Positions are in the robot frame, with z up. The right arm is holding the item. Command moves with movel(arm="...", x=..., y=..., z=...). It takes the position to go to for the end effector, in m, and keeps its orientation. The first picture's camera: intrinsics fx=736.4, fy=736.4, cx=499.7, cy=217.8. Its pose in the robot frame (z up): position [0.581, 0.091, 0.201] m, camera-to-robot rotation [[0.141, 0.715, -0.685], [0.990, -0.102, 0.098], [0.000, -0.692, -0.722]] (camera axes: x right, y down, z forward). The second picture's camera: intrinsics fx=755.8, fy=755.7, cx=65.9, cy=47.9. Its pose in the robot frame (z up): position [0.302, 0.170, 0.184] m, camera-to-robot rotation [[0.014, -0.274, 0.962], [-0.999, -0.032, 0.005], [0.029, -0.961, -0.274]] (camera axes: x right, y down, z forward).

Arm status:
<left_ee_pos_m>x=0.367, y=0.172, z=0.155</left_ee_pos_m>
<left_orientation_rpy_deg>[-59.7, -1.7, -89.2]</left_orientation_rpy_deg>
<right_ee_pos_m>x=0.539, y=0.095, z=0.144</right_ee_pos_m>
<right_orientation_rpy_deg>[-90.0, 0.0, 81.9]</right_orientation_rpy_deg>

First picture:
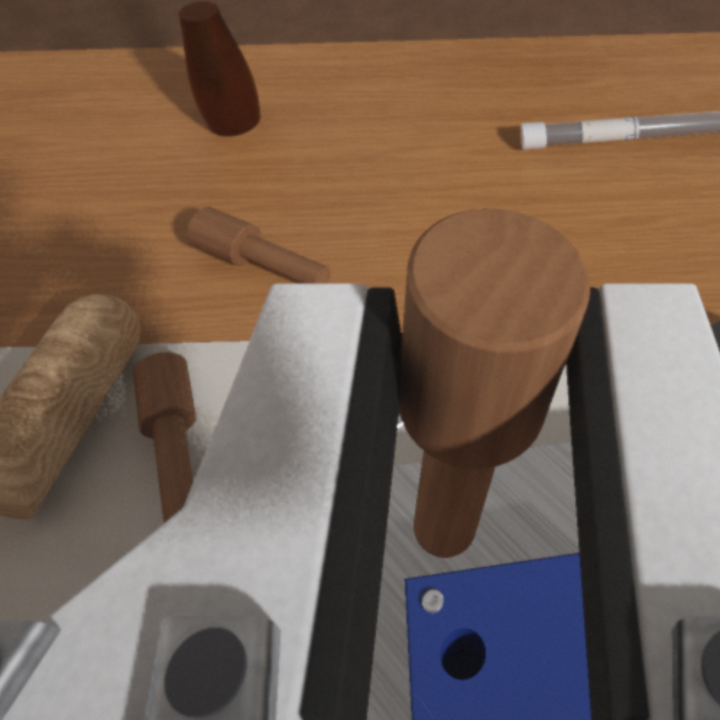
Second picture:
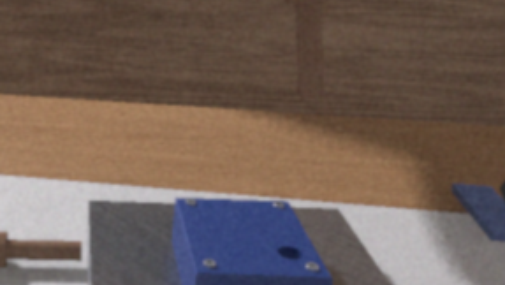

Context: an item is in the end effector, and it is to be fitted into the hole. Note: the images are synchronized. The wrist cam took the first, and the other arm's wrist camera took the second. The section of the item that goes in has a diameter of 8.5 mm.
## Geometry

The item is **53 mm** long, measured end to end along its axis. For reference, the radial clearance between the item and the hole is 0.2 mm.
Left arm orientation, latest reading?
[-59.7, -1.7, -89.2]
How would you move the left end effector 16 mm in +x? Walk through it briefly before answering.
Now at x=0.367, y=0.172, z=0.155
Move by x=0.016, y=0.000, z=0.000
x: 0.367 + 0.016 = 0.383
y: 0.172 + 0.000 = 0.172
z: 0.155 + 0.000 = 0.155
Final answer: movel(arm="left", x=0.383, y=0.172, z=0.155)
